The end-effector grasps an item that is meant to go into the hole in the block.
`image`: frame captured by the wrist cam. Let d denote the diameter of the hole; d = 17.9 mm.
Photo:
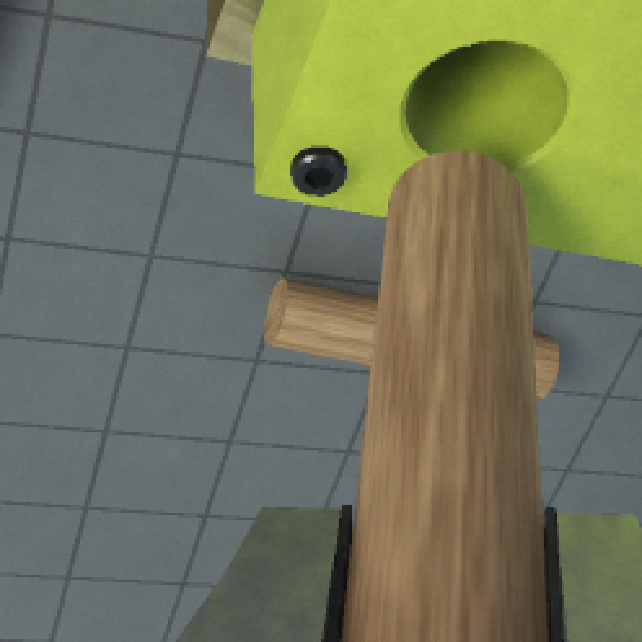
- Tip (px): (457, 211)
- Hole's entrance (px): (488, 111)
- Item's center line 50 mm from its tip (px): (447, 553)
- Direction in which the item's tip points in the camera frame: [-0.03, -0.44, 0.90]
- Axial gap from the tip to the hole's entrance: 7.7 mm
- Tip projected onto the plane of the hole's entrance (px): (449, 163)

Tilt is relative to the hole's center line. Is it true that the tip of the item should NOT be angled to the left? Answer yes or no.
no

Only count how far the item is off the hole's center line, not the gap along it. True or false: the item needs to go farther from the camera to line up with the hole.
False

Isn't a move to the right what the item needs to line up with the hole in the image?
Yes

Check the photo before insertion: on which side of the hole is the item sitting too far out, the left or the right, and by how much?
The left, 5.2 mm

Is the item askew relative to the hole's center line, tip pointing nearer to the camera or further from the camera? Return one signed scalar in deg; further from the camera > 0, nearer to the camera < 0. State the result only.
13.0
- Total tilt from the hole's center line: 14.2°
